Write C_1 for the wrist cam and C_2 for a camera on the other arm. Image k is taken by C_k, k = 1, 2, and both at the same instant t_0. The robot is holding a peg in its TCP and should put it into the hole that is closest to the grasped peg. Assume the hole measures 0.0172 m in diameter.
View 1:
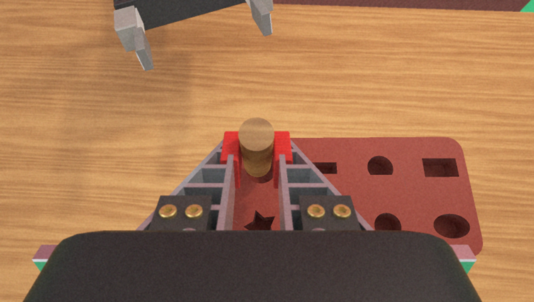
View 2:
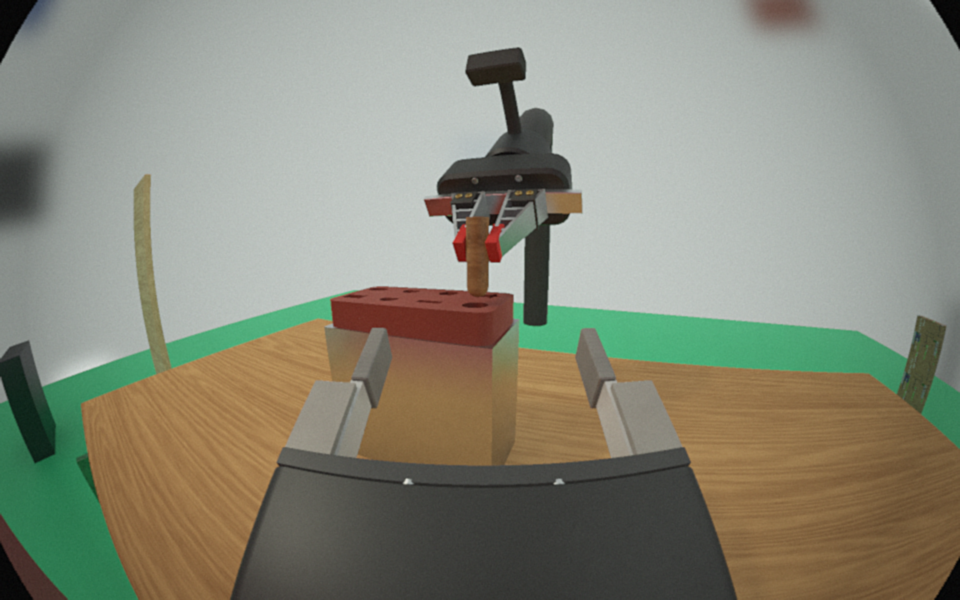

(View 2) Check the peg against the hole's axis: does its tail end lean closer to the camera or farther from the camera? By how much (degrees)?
3° farther
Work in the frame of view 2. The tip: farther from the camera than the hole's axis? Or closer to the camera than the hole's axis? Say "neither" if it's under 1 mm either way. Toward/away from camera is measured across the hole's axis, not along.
neither
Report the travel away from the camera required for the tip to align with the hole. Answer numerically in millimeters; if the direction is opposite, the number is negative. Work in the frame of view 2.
0.0
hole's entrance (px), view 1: (260, 168)
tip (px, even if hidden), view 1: (257, 166)
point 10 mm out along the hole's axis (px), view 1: (260, 162)
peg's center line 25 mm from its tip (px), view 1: (257, 153)
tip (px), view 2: (477, 296)
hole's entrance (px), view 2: (475, 305)
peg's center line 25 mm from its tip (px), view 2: (477, 257)
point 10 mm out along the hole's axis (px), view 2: (474, 289)
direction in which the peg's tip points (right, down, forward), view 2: [0.00, 0.99, 0.17]
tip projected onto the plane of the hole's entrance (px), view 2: (477, 305)
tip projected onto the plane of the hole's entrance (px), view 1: (257, 169)
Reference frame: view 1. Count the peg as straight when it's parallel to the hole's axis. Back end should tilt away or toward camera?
away
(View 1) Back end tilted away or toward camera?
toward
